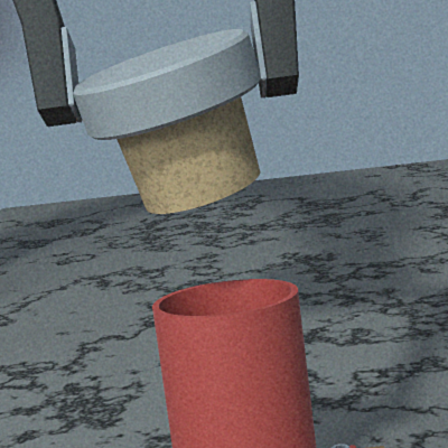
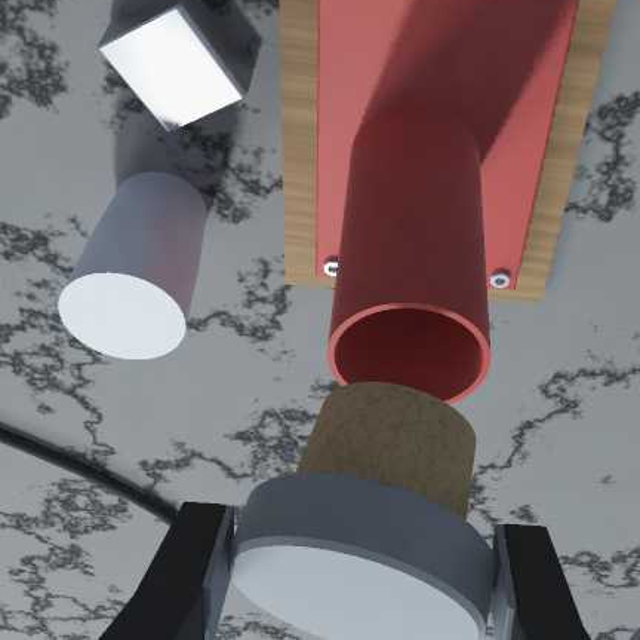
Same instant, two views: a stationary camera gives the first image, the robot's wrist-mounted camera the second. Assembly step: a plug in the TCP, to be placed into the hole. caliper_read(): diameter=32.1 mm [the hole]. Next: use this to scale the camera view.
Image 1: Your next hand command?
Swing the plug's rear end 11 degrees right and 7 degrees away from the camera, pivoting on its leading end. Shift the plug 2 mm right and 10 mm toward the camera. Then push it straight in.
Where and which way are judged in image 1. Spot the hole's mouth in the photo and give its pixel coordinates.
(224, 297)
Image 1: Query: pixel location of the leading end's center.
(202, 189)
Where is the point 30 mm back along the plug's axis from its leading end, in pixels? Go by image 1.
(163, 72)
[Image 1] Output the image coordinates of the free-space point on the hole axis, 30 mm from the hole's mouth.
(208, 173)
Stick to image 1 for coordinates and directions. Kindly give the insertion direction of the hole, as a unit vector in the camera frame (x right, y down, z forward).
[0.13, 0.98, 0.18]
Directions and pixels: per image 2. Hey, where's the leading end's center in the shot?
(398, 427)
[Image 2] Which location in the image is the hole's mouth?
(408, 359)
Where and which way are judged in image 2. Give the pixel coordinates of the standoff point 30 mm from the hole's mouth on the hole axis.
(404, 481)
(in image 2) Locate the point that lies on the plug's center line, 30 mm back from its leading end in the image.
(357, 584)
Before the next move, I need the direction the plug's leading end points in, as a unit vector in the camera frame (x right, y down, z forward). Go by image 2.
[0.24, -0.73, 0.64]
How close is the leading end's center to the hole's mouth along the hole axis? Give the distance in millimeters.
25 mm
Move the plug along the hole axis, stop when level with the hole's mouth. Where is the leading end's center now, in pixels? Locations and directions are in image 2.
(402, 327)
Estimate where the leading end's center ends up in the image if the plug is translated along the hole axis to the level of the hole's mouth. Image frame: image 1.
(215, 288)
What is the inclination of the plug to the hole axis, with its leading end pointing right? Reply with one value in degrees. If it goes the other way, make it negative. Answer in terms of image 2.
11
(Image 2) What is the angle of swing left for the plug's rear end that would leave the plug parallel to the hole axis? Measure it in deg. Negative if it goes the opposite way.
-11
